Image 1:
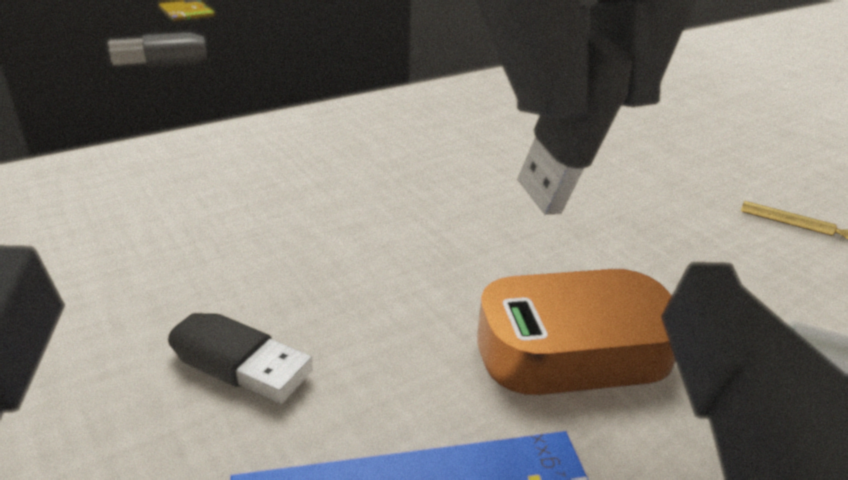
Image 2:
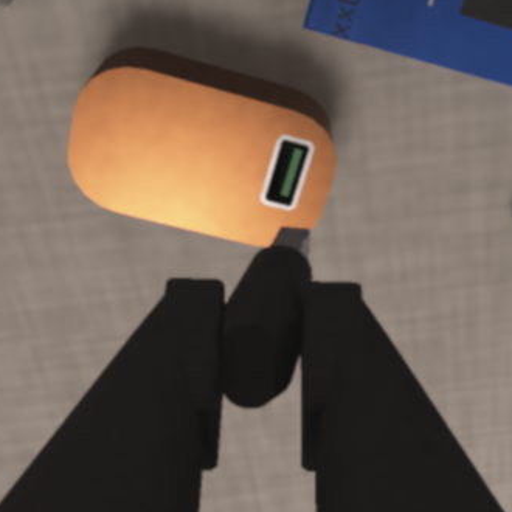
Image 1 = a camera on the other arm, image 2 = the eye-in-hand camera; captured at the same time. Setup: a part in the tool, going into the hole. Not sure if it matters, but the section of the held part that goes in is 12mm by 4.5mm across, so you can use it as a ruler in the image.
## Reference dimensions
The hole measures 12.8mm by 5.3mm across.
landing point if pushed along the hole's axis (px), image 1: (519, 317)
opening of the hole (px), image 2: (286, 173)
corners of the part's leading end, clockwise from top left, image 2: (280, 225), (310, 228), (306, 303), (277, 300)

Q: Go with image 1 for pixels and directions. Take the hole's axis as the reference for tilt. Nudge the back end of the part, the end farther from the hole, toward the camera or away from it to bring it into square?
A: Away from it

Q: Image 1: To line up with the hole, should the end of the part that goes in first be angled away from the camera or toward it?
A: toward
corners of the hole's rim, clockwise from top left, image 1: (506, 301), (527, 300), (544, 335), (521, 337)
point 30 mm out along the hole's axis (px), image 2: (288, 254)
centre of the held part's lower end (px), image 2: (293, 265)
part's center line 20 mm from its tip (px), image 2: (269, 318)
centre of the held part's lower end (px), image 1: (538, 197)
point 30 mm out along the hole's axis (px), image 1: (542, 206)

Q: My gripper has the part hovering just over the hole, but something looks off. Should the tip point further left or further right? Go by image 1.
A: Further right.

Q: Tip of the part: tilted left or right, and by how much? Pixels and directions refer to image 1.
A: Left by 14°
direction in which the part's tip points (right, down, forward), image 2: [0.11, -0.34, 0.93]
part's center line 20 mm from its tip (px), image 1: (577, 112)

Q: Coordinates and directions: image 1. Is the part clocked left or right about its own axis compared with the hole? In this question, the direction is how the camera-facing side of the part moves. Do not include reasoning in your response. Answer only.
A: right
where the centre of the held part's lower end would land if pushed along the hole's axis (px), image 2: (291, 176)
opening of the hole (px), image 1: (524, 318)

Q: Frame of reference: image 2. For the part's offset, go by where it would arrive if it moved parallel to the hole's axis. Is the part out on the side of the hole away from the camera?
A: Yes

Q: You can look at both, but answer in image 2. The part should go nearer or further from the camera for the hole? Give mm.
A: Nearer, 0.6 mm.
